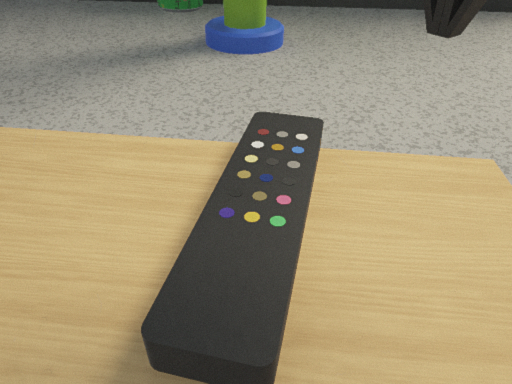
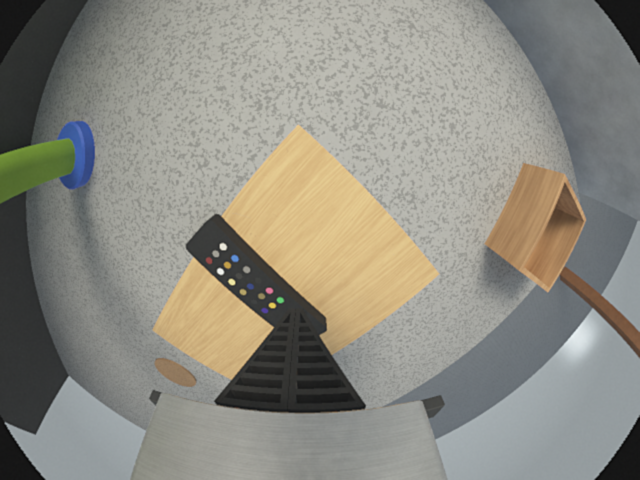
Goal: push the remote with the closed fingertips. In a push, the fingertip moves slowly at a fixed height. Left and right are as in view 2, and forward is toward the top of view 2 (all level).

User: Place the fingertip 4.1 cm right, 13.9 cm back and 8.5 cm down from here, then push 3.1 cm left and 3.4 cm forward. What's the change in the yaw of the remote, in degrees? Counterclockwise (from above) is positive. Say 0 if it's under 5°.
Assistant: 0
